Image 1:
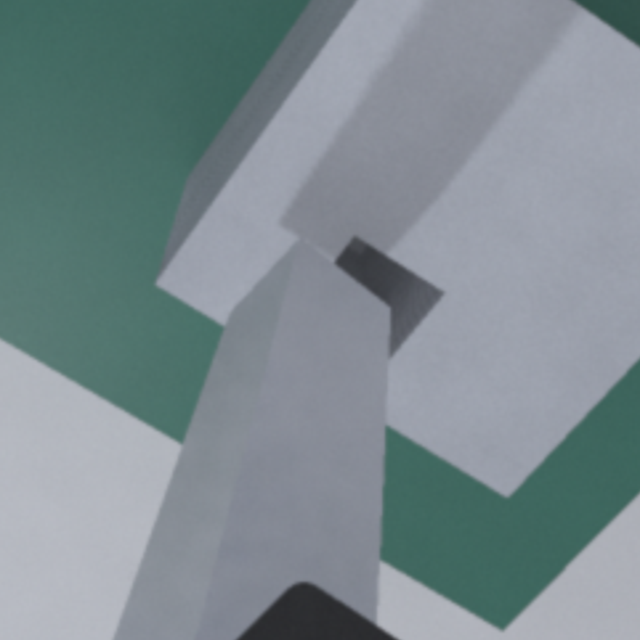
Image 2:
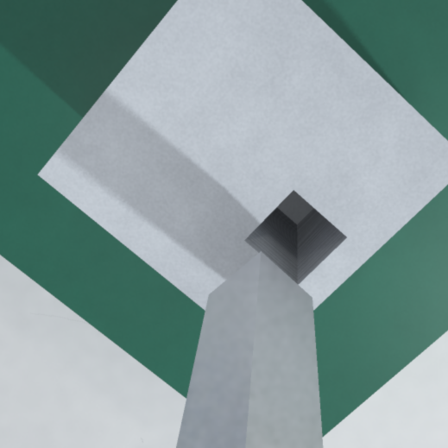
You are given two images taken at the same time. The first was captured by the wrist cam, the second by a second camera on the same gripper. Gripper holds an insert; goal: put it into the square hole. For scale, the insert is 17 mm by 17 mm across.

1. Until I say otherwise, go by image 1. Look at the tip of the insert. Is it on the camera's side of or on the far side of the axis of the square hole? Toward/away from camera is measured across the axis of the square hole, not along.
Camera's side

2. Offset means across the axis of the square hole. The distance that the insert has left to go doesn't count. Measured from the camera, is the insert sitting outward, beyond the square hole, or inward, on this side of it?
Inward

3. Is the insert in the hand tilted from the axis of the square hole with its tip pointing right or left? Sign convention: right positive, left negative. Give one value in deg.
8

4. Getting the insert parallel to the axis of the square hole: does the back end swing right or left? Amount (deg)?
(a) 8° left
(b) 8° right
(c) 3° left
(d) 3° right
b

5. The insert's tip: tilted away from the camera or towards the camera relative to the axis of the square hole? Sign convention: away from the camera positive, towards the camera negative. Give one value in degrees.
-1

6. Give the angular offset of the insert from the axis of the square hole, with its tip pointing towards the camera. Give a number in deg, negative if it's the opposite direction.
1

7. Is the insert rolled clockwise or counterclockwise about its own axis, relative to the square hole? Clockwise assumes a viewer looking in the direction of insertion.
Clockwise

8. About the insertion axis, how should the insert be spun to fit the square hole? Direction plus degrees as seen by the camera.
CCW 4°
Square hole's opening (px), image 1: (367, 304)
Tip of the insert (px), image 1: (309, 309)
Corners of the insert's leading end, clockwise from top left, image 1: (299, 237), (390, 308), (317, 378), (230, 311)
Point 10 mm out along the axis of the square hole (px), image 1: (373, 337)
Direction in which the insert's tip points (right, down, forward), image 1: [0.18, -0.32, 0.93]
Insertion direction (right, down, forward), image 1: [0.05, -0.29, 0.96]
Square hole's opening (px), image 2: (295, 238)
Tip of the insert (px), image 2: (260, 296)
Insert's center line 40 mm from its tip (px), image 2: (250, 438)
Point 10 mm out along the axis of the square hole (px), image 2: (295, 255)
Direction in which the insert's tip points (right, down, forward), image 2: [0.03, -0.41, 0.91]
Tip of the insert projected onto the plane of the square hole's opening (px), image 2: (263, 270)
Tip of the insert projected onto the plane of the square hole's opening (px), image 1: (307, 267)
